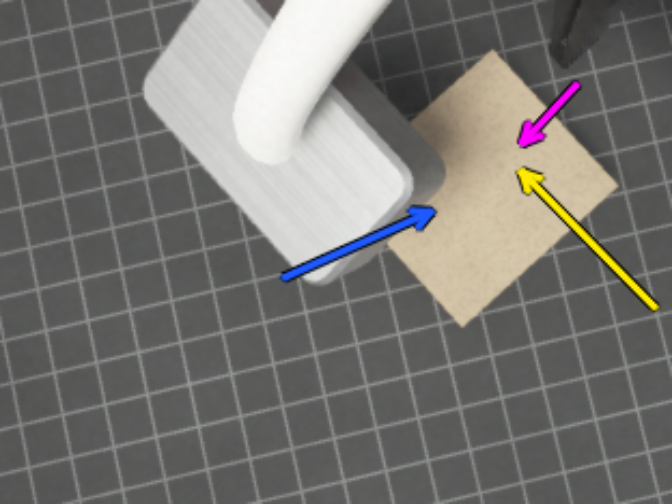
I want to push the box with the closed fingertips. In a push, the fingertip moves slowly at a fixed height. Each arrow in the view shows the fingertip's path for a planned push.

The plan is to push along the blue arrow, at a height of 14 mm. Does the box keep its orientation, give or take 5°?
Yes
